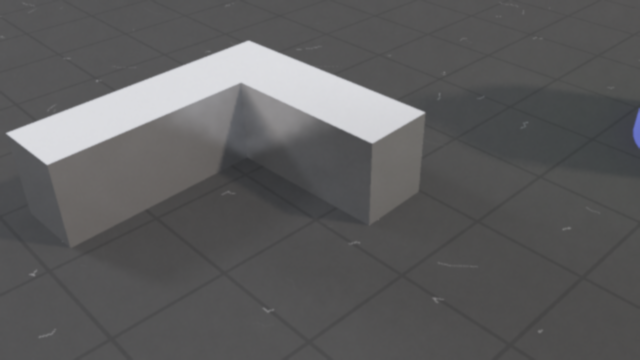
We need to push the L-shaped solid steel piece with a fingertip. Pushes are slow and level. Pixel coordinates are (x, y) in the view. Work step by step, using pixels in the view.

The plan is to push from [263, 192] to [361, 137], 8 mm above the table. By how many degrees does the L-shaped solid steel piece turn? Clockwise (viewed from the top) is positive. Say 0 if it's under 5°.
Center of mass: [229, 134]
Looking along the push, its line passes 29 mm right of the center of mass.
Pushing on the right turns it counterclockwise.
Answer: -24
